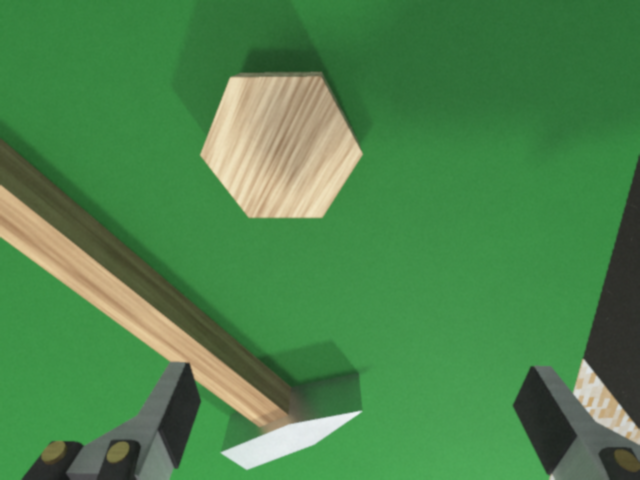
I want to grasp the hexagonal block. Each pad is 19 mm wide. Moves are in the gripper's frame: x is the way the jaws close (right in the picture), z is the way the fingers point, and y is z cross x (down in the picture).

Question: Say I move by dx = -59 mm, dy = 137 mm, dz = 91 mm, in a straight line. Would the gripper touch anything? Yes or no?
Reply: Yes

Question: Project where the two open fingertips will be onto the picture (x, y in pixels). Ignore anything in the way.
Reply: [193, 392] and [328, 394]

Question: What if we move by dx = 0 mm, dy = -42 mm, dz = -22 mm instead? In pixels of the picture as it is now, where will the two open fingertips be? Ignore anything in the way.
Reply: [120, 340] and [638, 345]

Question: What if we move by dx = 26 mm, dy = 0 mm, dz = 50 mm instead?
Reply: [291, 284] and [524, 286]

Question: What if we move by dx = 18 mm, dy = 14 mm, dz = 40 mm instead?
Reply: [272, 323] and [508, 325]

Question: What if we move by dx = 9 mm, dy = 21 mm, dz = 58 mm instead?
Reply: [260, 307] and [468, 309]

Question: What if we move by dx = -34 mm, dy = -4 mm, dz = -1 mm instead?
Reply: [84, 374] and [413, 378]

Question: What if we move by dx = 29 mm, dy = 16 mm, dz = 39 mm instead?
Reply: [297, 328] and [533, 330]

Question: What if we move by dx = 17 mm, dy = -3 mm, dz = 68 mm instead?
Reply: [276, 256] and [489, 257]
